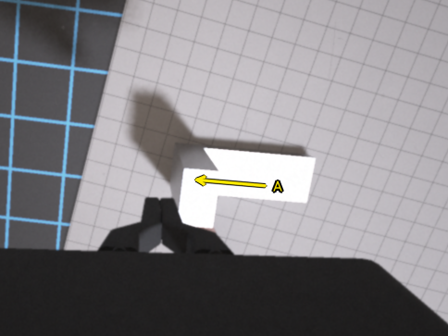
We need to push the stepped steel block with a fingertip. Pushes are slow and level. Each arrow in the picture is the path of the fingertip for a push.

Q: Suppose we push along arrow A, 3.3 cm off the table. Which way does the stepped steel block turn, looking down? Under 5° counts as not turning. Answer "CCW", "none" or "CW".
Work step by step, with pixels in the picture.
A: The push goes from (264, 185) to (196, 179).
In the picture, it goes mostly left.
The center of mass is at (218, 176). Projected to the push's height, it's at (222, 182).
The push's line passes through the center of mass.
Pushing left, through the center of mass, slides it with almost no turn.
Answer: none
